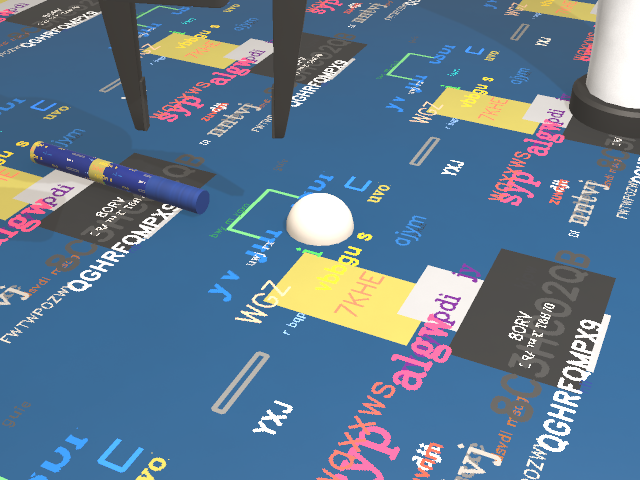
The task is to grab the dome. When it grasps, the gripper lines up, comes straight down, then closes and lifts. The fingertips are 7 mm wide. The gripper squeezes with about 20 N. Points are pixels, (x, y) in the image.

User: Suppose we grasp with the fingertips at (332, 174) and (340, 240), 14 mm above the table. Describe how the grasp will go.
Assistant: It slips out of the fingers as they lift.
